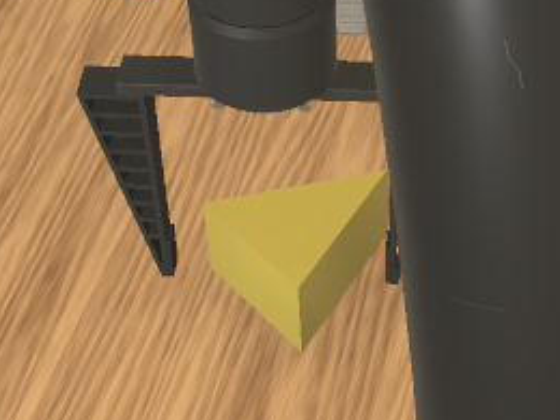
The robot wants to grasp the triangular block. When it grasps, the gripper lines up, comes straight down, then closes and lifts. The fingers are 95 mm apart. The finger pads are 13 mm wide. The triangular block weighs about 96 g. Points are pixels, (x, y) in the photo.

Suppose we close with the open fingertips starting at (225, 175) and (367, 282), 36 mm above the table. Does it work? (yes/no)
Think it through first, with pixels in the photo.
Way in: clear.
The fingers overlap it by 4 mm from their tips.
Width at the pads: 53 mm
Once gripped, the pads press on it about 25° from head-on.
Weight: about 96 g
Center of mass: (298, 251), 2 mm horizontally from the middle of where it's gripped
The pads can hold that.
Answer: yes
